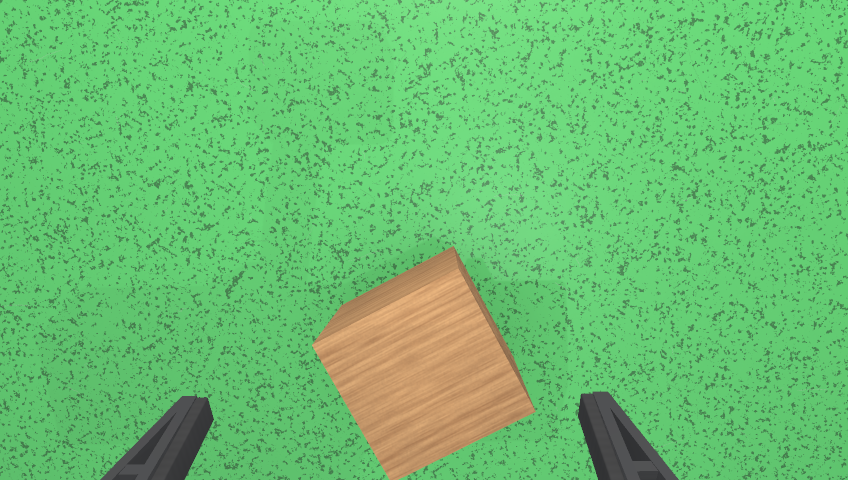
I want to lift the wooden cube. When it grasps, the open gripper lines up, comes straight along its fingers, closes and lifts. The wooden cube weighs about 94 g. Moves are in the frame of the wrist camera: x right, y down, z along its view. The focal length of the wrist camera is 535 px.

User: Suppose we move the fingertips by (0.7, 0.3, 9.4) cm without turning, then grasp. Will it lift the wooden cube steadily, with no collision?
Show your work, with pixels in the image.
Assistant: Open fingertips: (328, 337) and (524, 334)
Their height above the table: 2.6 cm
Way in: clear.
The fingers overlap it by 3.1 cm from their tips.
Width at the pads: 6.6 cm
Once gripped, the pads press on it about 20° from head-on.
Weight: about 94 g
Center of mass: (425, 351)
The pads can hold that.
Answer: Yes.
